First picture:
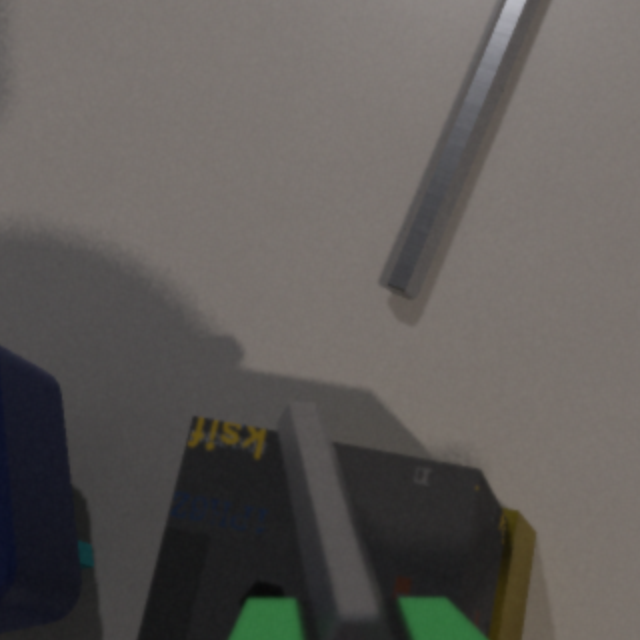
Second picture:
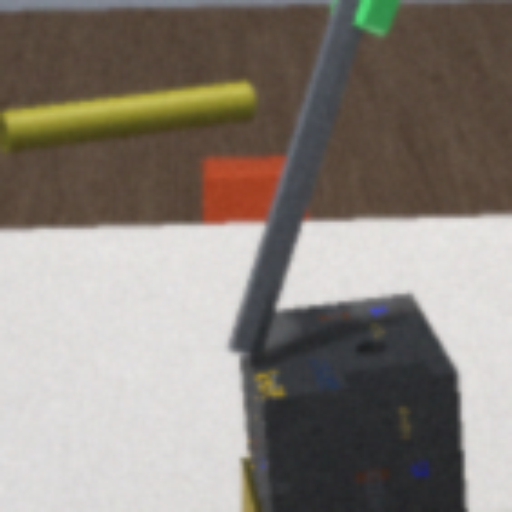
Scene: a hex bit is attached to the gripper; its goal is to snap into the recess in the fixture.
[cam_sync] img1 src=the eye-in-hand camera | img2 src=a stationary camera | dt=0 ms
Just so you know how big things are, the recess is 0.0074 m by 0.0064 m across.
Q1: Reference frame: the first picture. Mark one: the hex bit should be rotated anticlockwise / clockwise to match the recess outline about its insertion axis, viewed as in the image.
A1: clockwise
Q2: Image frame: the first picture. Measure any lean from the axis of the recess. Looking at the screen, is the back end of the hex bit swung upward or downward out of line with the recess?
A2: downward
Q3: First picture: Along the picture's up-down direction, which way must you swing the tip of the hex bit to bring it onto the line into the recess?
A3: Downward
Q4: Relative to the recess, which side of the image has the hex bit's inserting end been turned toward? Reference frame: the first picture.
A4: Left
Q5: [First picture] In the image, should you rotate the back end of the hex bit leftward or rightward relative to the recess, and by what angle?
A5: Leftward, 14°
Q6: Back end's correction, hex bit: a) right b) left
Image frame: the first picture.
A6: b
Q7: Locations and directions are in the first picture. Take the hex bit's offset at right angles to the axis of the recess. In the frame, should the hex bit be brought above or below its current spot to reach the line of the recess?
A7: Below
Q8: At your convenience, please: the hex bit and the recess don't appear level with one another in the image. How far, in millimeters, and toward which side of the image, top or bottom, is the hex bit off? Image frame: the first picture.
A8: Toward the top, 25 mm
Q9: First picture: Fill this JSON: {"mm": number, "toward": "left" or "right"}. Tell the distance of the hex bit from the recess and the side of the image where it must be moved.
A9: {"mm": 6, "toward": "left"}
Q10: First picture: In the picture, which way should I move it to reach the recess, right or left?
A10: left
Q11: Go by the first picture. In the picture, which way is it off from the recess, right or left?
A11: right
